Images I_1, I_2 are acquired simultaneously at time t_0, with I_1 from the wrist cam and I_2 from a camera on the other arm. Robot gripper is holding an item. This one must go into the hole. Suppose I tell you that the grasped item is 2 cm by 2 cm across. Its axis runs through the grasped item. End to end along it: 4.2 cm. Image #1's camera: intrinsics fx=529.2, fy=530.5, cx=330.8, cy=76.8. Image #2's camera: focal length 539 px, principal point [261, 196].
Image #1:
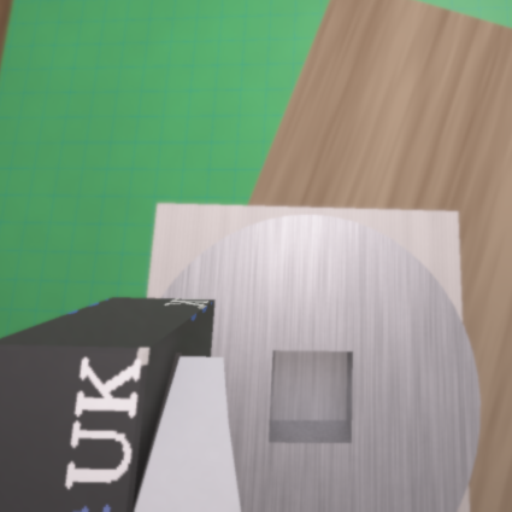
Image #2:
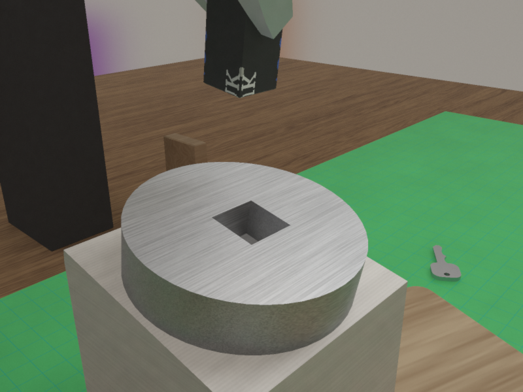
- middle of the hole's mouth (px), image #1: [311, 395]
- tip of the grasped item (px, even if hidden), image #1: [159, 353]
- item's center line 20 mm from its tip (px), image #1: [120, 385]
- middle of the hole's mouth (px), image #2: [251, 221]
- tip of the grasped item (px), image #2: [239, 86]
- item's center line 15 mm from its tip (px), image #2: [242, 47]
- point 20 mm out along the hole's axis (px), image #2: [258, 174]
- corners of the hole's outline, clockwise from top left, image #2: [211, 217], [251, 200], [290, 225], [251, 244]
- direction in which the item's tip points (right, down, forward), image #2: [-0.09, 0.87, 0.49]
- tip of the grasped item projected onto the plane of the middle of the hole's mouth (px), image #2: [229, 174]
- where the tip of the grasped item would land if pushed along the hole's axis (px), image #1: [196, 318]
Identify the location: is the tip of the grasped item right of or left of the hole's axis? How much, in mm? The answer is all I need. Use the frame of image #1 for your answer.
30 mm left
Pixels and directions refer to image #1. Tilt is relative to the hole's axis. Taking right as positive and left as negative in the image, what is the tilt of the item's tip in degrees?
3°
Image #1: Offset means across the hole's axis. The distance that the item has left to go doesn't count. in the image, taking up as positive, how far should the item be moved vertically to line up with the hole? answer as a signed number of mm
-19 mm
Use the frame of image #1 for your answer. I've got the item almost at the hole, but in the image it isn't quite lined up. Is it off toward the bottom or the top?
top
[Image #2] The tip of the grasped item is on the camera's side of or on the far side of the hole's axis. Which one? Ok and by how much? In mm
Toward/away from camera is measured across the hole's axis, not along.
34 mm to the far side
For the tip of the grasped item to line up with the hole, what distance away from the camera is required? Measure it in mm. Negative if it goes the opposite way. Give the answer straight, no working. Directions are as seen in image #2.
-34
